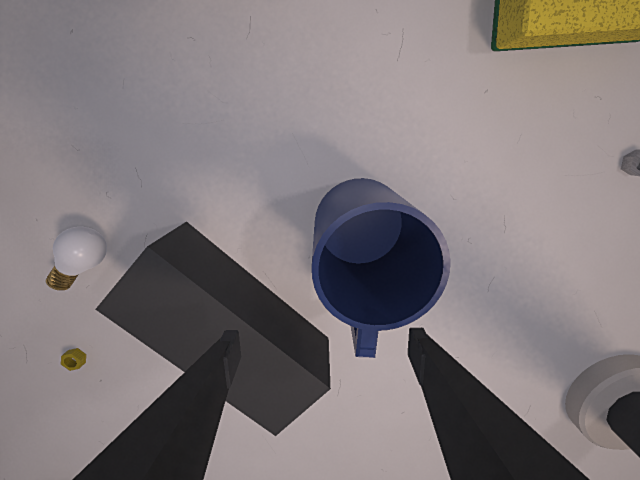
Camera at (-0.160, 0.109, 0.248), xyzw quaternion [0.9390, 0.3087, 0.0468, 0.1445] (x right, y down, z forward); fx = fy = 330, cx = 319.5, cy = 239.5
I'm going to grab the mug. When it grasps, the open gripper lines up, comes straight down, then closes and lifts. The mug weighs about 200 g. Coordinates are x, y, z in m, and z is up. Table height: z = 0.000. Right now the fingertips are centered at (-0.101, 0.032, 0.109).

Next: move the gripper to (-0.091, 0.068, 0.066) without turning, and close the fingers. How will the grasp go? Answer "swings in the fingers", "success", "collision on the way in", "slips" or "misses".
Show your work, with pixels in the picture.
Open fingertips: (302, 267) and (441, 264)
Their height above the table: 0.066 m
Way in: clear.
The fingers overlap it by 0.027 m from their tips.
Width at the pads: 0.068 m
Once gripped, the pads press on it head-on.
Weight: about 200 g
Center of mass: (365, 248), 0.004 m horizontally from the middle of where it's gripped
The pads can hold that.
Answer: success
